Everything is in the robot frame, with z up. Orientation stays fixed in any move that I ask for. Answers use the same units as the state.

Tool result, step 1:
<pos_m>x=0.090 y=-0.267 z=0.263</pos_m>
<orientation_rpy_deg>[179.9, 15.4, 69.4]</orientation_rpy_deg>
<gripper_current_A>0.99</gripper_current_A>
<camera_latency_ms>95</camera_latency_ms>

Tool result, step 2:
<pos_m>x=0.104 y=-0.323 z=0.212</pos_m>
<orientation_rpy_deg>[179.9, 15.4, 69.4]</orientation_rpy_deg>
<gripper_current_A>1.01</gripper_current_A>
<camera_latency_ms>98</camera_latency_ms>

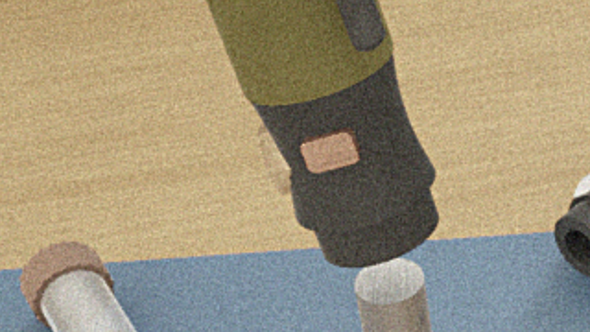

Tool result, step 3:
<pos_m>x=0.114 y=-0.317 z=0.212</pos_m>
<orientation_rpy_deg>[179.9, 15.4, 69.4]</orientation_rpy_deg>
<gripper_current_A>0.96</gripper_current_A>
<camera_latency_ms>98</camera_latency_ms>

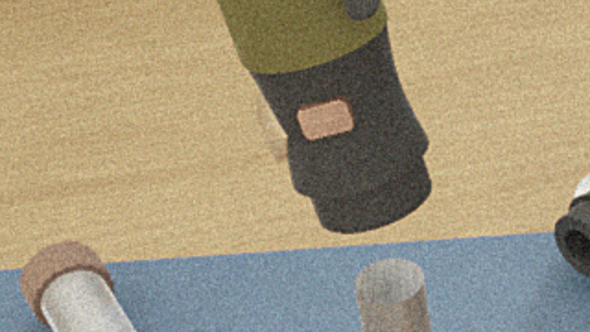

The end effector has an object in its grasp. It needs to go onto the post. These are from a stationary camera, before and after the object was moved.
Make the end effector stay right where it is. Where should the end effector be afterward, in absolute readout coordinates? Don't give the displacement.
x=0.114 y=-0.317 z=0.212

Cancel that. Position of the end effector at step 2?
x=0.104 y=-0.323 z=0.212
